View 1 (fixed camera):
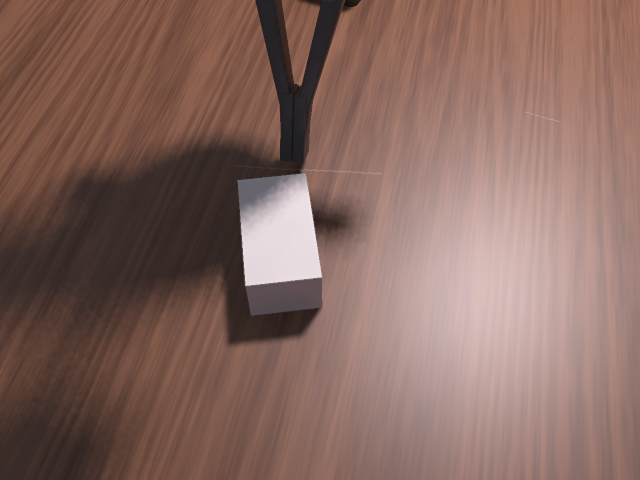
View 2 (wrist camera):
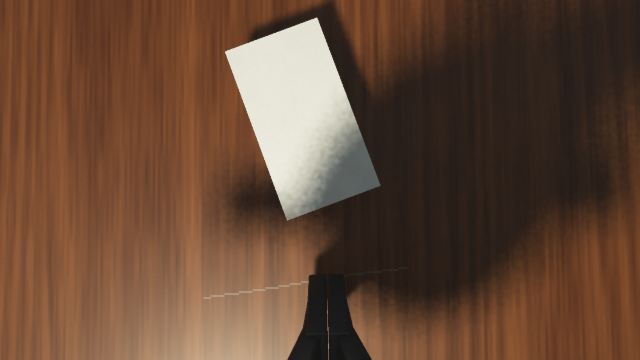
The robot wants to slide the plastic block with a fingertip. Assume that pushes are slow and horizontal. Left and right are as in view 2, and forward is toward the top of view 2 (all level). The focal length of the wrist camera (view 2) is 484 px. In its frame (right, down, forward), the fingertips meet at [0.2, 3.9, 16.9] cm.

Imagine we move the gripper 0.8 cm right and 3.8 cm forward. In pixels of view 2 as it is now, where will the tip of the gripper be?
[350, 184]

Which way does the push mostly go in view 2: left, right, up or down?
up

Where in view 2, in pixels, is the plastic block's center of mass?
[303, 124]

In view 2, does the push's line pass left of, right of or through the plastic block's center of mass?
Right of it

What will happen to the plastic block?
It slides, and turns counterclockwise by about 10° (seen from above).
